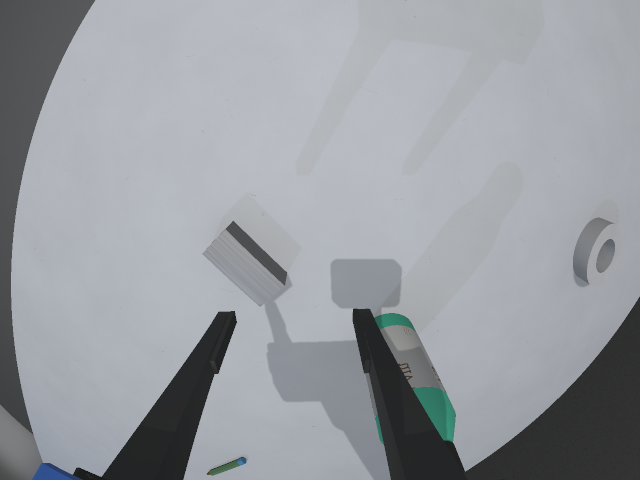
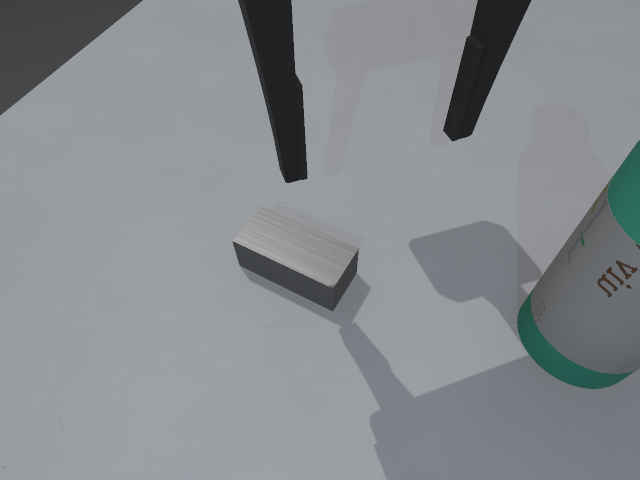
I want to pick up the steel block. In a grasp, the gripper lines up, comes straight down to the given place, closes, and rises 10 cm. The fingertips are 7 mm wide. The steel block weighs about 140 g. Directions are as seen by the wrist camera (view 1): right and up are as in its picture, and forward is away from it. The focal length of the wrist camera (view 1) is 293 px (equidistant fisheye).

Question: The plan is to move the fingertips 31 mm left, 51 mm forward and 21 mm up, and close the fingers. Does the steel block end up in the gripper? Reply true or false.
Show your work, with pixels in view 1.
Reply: Open fingertips: [210, 261] and [291, 259]
Their height above the table: 4 mm
Way in: clear.
The fingers overlap it by 14 mm from their tips.
Width at the pads: 33 mm
Once gripped, the pads press on it about 15° from head-on.
Weight: about 140 g
Center of mass: [246, 263], 1 mm horizontally from the middle of where it's gripped
The pads can hold that.
Answer: true
